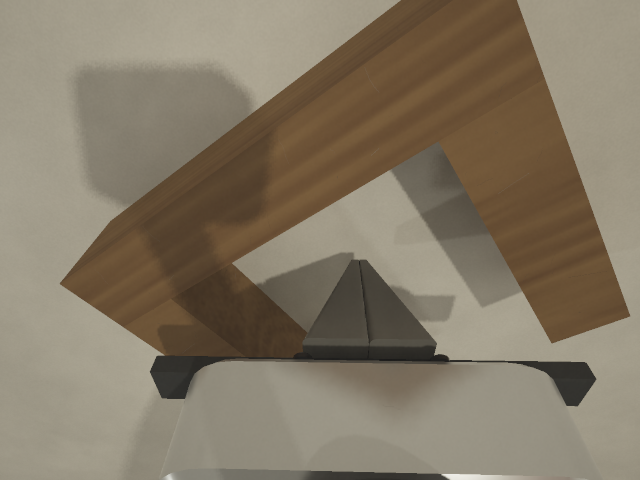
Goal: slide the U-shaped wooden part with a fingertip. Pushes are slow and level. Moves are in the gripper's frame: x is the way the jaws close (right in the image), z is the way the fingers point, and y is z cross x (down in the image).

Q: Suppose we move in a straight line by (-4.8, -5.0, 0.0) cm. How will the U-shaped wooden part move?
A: It slides along with almost no turn.

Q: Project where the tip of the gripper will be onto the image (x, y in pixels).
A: (204, 136)
